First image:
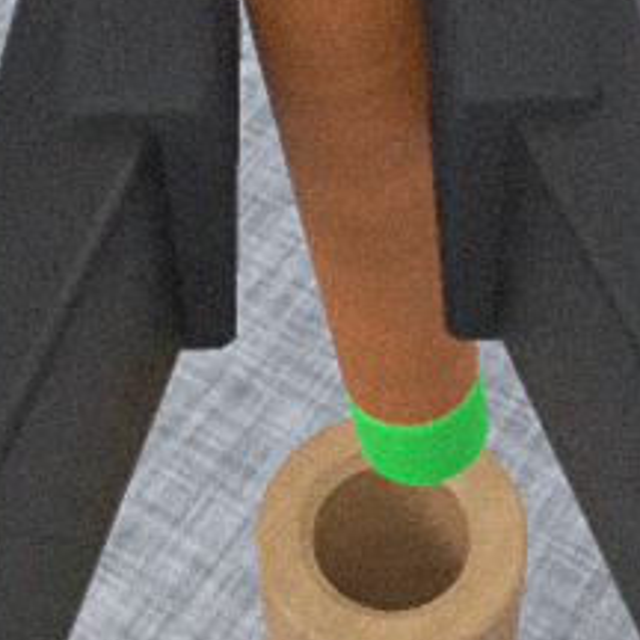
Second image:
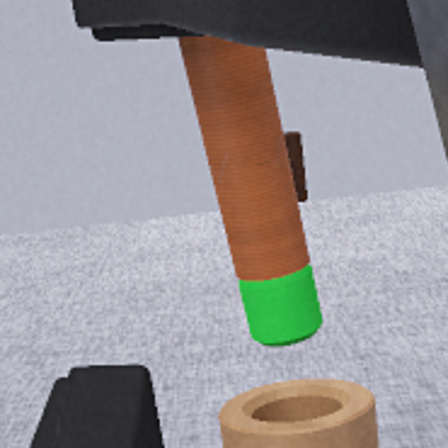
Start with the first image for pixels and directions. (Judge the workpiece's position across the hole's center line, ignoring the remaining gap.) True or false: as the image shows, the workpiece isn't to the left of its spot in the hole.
True
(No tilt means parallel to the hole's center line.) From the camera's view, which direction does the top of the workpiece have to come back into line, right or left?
Right
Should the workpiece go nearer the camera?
Yes
